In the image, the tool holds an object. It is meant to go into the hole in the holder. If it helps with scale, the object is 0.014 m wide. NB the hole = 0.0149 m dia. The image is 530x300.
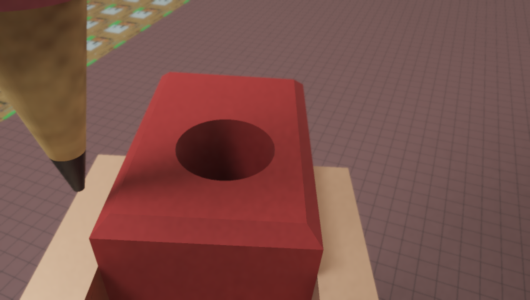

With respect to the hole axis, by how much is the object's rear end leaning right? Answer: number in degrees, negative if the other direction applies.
0

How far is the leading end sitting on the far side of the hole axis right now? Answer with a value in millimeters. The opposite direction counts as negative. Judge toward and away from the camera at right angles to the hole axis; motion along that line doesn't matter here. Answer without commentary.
-5.1

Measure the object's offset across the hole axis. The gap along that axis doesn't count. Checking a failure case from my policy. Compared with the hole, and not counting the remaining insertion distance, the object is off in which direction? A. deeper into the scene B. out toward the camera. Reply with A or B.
B

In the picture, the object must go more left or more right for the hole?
More right
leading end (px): (79,188)
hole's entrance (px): (225,147)
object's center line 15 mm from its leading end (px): (45,83)
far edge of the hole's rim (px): (216,119)
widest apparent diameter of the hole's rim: 99 px
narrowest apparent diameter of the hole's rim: 61 px

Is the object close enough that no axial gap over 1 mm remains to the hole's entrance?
yes
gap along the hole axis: 0.7 mm
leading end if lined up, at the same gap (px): (225,143)
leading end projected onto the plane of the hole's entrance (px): (80,192)
